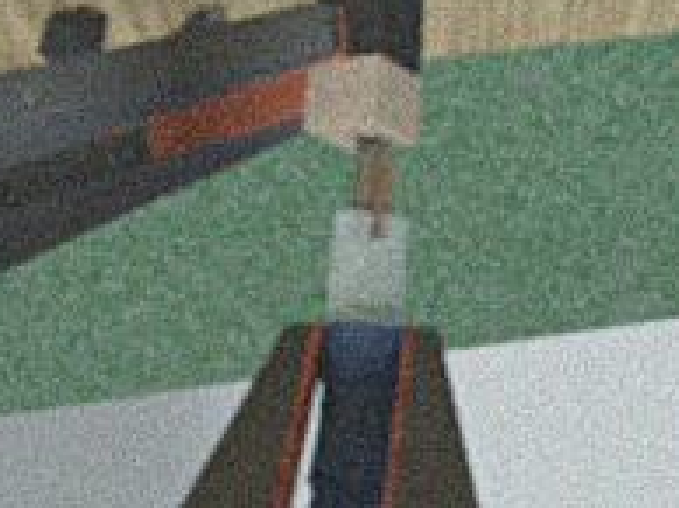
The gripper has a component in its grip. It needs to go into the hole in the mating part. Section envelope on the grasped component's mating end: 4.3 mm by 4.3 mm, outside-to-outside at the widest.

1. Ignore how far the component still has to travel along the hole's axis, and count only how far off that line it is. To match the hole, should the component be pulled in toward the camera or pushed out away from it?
Pushed out

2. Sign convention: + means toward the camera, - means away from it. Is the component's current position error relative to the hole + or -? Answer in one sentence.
The error is +.

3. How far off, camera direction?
2.8 mm too close to the camera.

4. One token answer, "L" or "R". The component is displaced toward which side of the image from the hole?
R
